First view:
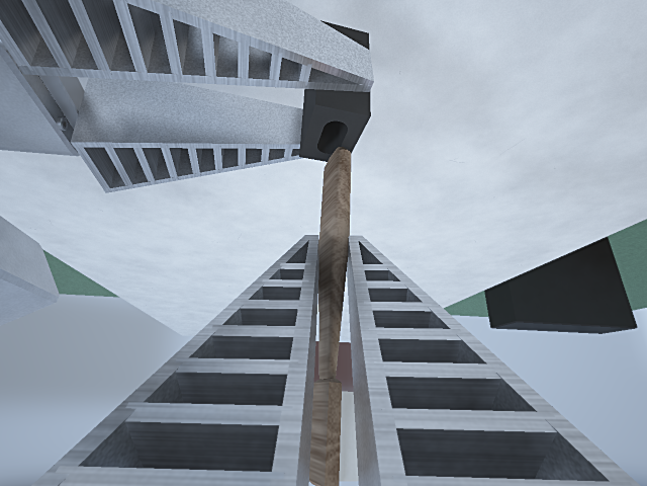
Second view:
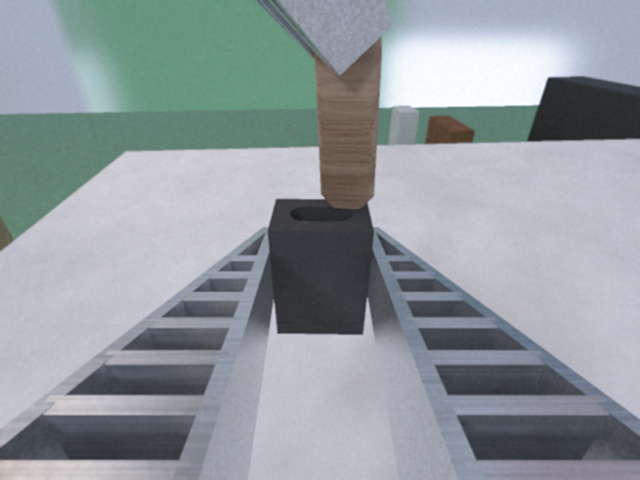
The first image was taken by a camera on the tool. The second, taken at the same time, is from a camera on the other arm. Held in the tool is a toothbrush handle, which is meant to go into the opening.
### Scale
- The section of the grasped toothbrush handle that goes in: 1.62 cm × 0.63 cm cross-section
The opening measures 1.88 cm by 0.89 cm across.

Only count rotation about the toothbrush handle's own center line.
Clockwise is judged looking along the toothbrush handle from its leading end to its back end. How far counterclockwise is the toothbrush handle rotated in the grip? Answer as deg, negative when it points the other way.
+26

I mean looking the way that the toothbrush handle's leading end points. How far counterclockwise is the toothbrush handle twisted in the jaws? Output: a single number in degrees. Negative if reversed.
-26

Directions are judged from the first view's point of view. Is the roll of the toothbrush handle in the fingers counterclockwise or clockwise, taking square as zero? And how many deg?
Clockwise, 26 deg

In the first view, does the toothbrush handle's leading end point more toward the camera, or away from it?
Away

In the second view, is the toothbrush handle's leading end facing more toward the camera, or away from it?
Away

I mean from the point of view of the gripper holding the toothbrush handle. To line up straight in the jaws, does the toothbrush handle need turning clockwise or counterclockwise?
Counterclockwise
